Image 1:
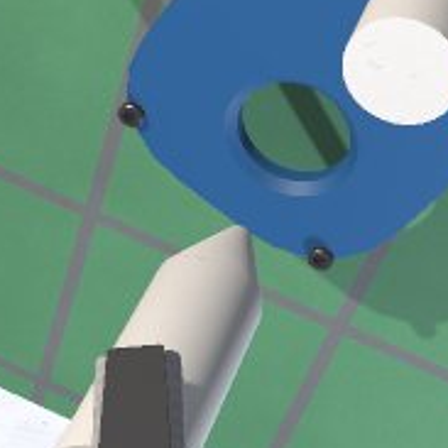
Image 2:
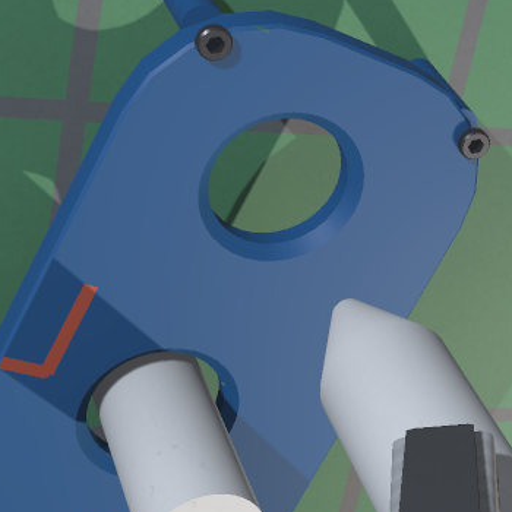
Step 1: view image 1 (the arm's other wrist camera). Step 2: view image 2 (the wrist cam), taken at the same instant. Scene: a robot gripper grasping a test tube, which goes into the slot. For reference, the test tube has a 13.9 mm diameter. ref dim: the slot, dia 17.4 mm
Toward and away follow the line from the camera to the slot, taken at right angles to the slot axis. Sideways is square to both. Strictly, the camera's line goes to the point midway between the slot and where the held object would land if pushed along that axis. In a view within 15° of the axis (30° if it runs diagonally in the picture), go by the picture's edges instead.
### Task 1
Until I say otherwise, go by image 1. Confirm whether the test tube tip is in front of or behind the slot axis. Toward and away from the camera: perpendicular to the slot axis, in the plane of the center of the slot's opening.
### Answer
In front

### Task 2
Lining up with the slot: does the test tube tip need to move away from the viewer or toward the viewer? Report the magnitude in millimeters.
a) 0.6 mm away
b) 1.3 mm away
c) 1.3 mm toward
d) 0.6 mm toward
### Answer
b
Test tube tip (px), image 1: [239, 236]
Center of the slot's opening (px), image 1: [290, 138]
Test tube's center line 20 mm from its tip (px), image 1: [187, 336]
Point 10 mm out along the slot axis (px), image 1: [270, 176]
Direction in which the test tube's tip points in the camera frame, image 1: [0.29, -0.58, 0.76]
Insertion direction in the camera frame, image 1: [0.29, -0.58, 0.76]
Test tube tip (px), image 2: [347, 312]
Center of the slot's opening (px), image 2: [283, 188]
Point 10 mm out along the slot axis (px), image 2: [307, 230]
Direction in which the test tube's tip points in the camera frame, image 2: [-0.43, -0.52, 0.74]
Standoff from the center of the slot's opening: 25.6 mm
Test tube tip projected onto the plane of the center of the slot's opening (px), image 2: [281, 197]
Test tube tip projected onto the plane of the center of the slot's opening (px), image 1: [292, 132]
